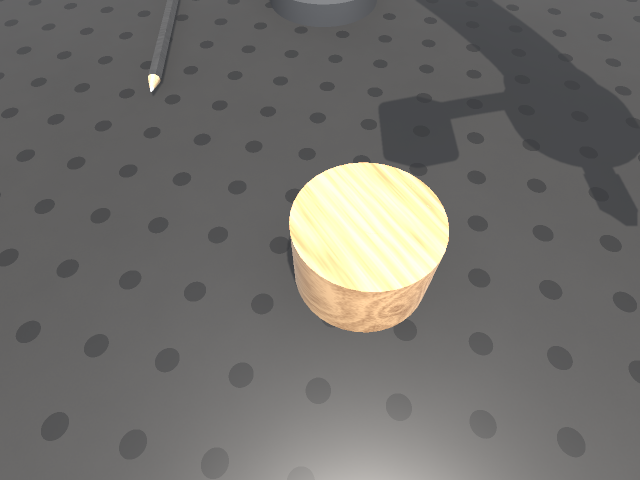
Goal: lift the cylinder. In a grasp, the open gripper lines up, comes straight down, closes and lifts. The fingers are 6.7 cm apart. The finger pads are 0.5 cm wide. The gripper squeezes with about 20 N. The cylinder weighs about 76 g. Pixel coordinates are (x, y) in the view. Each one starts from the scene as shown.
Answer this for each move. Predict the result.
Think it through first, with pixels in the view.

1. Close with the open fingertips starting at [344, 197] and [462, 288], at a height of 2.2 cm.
Way in: a finger hits the cylinder at [349, 168].
Answer: A finger hits the cylinder on the way in.

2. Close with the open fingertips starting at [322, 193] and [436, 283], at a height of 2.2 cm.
Way in: clear.
The fingers overlap it by 1.8 cm from their tips.
Width at the pads: 6.2 cm
Once gripped, the pads press on it about 10° from head-on.
Weight: about 76 g
Center of mass: [364, 247], 0.7 cm horizontally from the middle of where it's gripped
The pads can hold that.
Answer: It's held firmly, and lifts cleanly.
